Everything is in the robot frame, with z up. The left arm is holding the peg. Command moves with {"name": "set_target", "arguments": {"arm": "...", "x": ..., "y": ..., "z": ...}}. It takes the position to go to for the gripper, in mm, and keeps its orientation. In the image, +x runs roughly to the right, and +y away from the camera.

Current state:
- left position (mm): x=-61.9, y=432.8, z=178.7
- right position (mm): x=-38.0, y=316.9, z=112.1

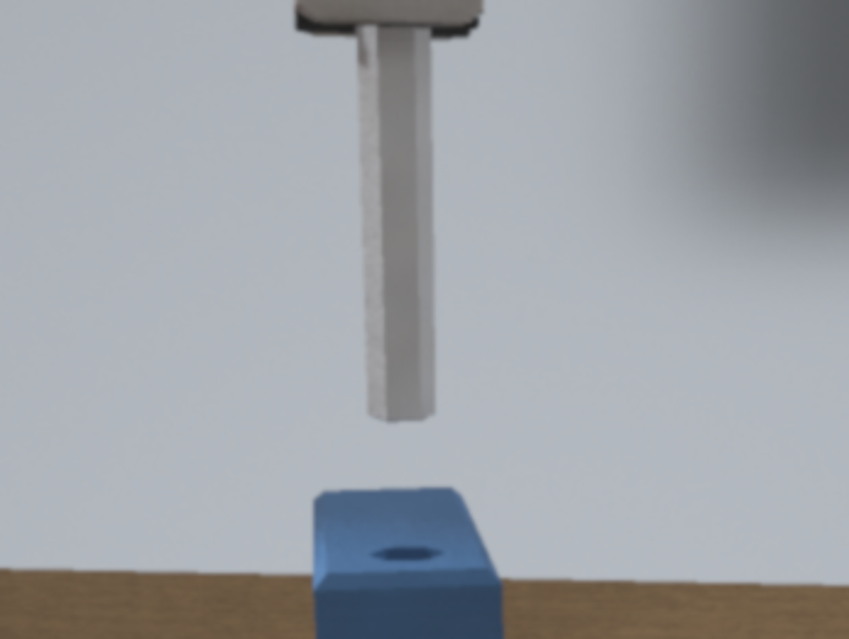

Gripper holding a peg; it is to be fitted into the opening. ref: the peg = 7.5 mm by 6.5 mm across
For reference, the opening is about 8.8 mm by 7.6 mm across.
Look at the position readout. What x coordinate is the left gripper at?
-61.9 mm
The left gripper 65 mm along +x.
{"name": "set_target", "arguments": {"arm": "left", "x": 3.1, "y": 432.8, "z": 178.7}}
